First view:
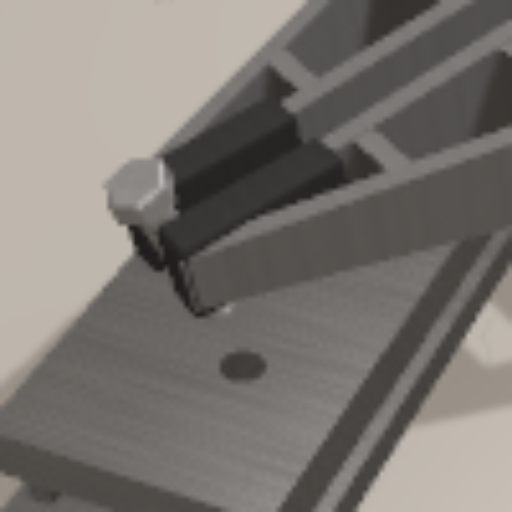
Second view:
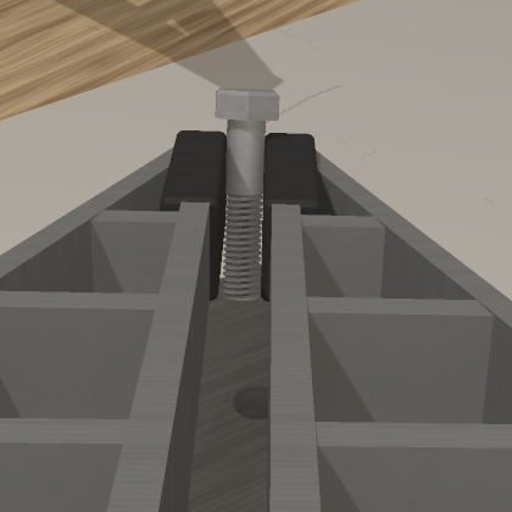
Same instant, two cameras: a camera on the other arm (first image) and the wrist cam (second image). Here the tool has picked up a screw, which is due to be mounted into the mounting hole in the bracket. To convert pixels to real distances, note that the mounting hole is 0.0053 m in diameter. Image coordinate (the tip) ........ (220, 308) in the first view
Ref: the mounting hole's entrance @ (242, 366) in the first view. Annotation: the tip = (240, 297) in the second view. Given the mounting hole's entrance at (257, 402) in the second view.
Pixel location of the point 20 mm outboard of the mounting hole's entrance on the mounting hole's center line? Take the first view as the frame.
(235, 221)
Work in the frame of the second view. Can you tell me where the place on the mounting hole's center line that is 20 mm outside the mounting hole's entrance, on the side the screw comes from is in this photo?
(262, 248)
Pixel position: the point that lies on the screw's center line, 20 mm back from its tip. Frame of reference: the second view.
(247, 103)
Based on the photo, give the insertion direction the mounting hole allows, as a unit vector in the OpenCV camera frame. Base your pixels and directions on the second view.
[-0.06, 0.82, 0.56]
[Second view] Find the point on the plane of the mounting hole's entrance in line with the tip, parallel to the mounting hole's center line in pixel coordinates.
(239, 380)
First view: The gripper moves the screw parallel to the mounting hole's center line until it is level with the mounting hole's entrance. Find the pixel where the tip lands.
(224, 387)
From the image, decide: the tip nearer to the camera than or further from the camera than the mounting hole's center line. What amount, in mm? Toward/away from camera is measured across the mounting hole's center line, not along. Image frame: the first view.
nearer, 3 mm
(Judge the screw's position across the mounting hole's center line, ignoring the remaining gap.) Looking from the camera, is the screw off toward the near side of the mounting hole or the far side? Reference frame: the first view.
Near side
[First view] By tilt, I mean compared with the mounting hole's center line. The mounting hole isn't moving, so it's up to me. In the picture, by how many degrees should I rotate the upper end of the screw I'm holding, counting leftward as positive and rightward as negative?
-21.3°
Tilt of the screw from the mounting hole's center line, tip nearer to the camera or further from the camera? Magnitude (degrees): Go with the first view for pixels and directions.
further, 11.8°
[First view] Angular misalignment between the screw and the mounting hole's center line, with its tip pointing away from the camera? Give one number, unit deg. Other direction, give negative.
11.8
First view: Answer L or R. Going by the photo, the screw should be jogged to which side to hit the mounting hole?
R
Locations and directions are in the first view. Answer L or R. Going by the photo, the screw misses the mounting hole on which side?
L
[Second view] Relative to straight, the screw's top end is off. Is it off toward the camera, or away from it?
away
